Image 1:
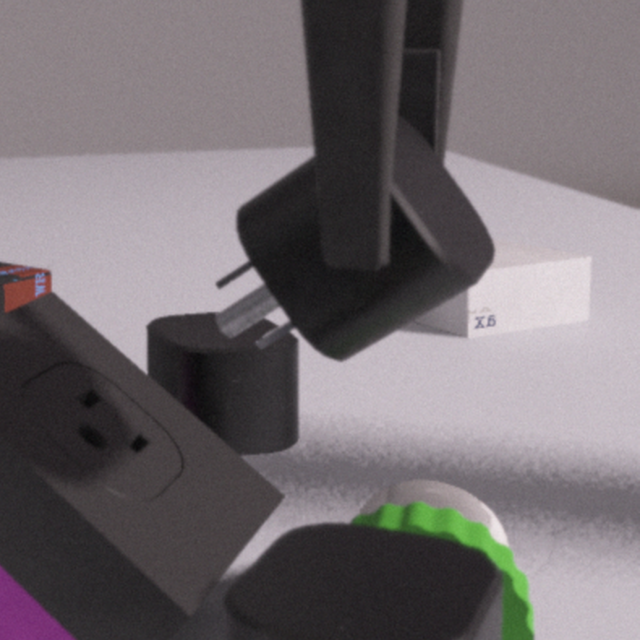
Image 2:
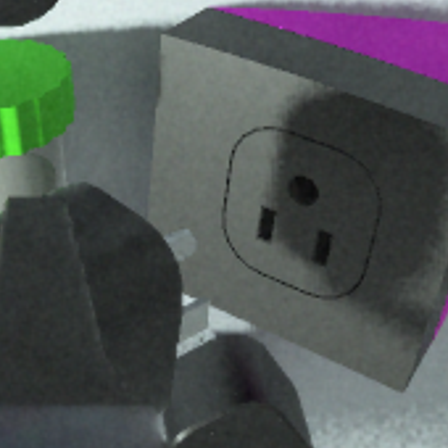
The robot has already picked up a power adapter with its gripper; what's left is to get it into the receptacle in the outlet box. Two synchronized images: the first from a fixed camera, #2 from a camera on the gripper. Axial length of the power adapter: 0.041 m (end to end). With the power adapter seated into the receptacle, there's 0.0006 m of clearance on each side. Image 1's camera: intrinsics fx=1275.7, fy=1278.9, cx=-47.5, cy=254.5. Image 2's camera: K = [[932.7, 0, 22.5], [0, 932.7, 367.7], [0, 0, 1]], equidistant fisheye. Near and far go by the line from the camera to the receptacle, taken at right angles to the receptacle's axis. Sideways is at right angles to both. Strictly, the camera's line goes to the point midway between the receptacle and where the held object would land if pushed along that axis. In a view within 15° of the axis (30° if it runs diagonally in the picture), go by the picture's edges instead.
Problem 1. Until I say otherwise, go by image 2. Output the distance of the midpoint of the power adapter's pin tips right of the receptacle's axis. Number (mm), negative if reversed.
-8

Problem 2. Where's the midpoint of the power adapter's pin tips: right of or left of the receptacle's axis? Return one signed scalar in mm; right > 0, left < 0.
-8

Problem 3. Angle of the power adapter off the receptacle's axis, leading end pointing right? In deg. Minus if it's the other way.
15.4

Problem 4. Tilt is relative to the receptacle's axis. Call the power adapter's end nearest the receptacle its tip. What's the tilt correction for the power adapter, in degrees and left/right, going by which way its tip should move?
15.4° left

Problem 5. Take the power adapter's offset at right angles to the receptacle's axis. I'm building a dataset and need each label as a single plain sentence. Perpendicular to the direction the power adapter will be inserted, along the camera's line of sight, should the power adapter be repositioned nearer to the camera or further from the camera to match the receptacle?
It should be repositioned further from the camera.

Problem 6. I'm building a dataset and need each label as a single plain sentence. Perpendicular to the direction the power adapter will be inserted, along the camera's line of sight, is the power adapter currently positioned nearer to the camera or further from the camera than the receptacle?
It is positioned nearer to the camera.
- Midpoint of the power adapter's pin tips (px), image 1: [232, 319]
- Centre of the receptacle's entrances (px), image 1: [104, 427]
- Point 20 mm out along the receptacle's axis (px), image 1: [163, 353]
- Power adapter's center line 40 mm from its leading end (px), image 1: [429, 193]
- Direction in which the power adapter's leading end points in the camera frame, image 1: [-0.68, 0.53, 0.51]
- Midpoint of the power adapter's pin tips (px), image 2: [185, 269]
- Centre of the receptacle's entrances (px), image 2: [298, 215]
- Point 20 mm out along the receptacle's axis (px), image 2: [254, 262]
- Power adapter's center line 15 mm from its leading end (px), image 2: [118, 300]
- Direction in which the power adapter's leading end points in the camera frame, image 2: [0.81, -0.40, 0.43]
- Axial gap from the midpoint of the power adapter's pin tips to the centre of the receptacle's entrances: 36 mm
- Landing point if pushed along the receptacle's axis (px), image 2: [273, 182]
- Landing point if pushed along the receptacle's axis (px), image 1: [119, 458]
